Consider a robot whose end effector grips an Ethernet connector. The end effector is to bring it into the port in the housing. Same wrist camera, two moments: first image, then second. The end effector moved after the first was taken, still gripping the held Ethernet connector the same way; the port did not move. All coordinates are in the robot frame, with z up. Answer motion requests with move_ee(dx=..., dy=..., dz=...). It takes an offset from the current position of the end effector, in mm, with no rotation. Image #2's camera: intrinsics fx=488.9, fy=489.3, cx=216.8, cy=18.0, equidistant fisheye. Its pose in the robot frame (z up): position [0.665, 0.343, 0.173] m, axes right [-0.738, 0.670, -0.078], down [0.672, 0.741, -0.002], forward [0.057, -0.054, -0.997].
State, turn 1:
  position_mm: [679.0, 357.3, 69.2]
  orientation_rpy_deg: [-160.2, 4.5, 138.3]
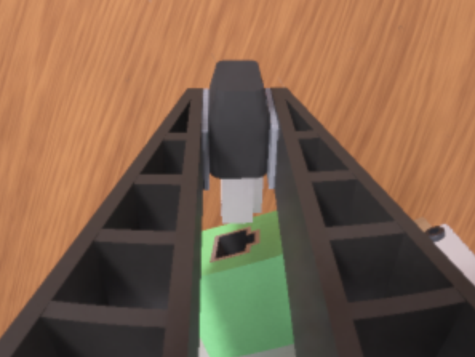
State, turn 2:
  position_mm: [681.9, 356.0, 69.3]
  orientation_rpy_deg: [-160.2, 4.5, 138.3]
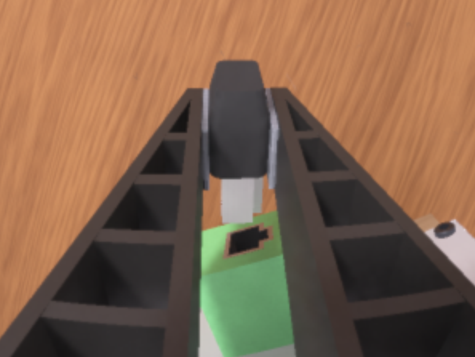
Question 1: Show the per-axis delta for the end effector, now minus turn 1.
[2.9, -1.3, 0.1]
